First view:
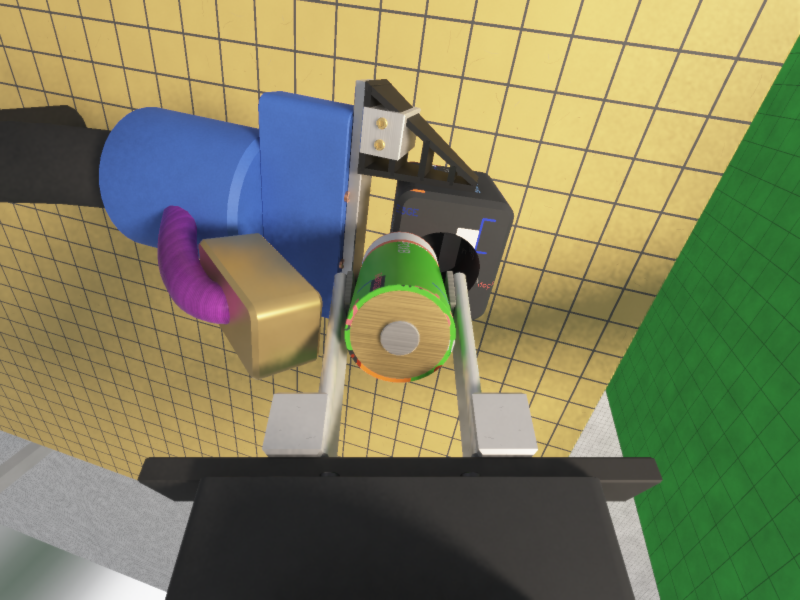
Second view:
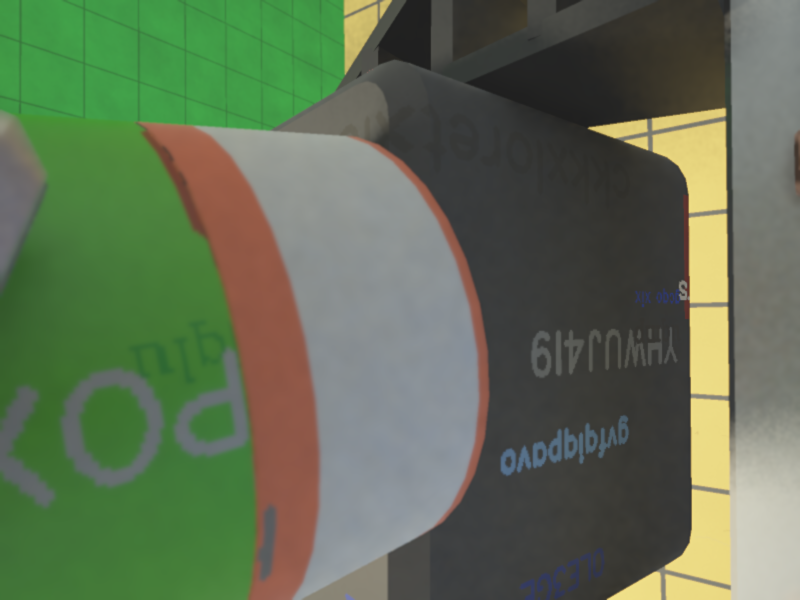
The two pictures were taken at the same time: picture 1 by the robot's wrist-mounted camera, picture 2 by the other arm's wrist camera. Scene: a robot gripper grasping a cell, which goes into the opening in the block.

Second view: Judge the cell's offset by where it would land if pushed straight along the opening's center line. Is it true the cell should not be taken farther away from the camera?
No
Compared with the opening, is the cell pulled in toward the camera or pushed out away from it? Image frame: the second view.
Pulled in
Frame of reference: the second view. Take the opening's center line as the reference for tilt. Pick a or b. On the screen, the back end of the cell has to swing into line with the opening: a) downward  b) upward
b
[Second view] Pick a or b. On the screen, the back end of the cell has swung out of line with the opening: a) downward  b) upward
a
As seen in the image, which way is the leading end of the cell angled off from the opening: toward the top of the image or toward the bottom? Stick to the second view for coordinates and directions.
top
